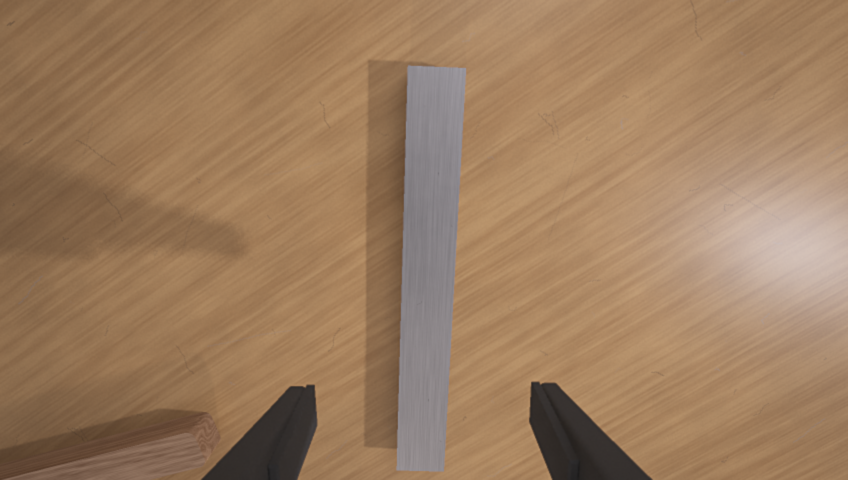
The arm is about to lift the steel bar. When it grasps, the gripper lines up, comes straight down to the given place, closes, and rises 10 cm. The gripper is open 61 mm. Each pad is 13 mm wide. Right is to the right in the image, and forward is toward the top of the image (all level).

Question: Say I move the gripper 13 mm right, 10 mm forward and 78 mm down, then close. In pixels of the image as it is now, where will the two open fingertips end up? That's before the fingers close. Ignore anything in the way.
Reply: [385, 285] and [516, 284]

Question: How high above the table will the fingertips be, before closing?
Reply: 23 mm

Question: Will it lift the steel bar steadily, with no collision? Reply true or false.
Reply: false
